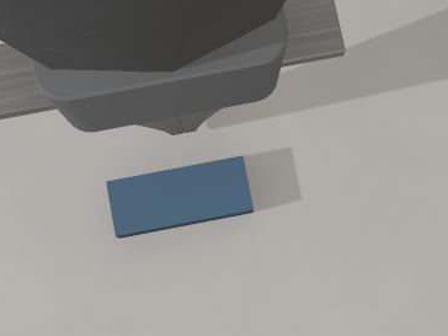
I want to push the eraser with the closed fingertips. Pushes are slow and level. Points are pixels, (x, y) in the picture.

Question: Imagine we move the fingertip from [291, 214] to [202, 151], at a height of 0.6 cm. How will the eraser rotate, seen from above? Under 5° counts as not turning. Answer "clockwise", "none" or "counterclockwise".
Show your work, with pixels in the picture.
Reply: In the picture, it goes mostly left.
The center of mass is at [180, 197].
The push's line passes above the center of mass.
Pushing left, above the center of mass, turns it counterclockwise.
Answer: counterclockwise
